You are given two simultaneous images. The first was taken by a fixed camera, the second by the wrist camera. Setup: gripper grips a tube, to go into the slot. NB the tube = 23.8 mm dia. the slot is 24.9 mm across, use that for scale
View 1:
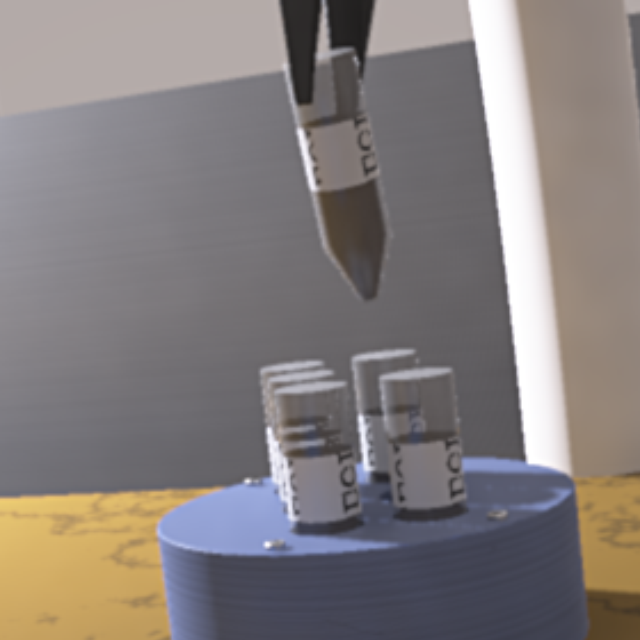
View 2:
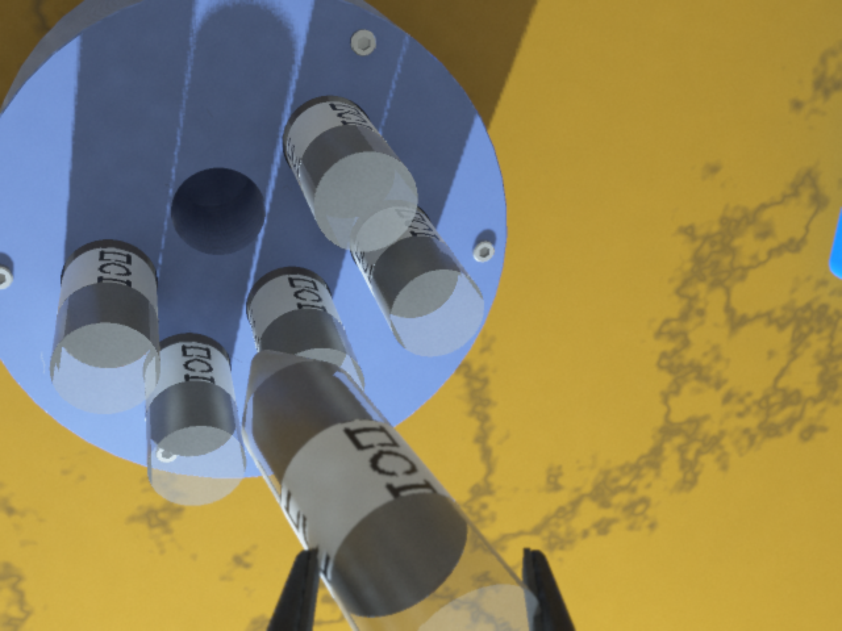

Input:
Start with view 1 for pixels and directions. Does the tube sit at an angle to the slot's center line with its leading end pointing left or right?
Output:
Right
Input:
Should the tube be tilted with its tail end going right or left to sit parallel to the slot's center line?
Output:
Right
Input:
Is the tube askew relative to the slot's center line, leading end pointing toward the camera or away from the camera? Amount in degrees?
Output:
11° away
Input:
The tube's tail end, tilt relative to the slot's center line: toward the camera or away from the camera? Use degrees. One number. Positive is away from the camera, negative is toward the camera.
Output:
-11
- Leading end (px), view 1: [370, 299]
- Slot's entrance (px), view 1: [413, 493]
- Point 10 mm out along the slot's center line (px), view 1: [410, 465]
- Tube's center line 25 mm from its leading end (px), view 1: [355, 230]
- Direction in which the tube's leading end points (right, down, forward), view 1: [0.23, 0.92, 0.31]
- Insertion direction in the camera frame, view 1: [0.12, 0.98, 0.14]
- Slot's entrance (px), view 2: [219, 212]
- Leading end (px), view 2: [264, 362]
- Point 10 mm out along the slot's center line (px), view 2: [222, 226]
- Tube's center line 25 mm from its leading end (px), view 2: [308, 425]
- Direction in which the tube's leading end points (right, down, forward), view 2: [-0.46, -0.43, 0.77]
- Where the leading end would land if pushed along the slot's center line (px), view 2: [232, 234]
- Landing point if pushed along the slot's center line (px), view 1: [391, 495]
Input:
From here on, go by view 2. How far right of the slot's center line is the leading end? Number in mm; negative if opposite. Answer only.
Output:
2.2
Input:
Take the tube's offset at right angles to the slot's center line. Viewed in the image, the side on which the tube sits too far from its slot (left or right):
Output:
Right
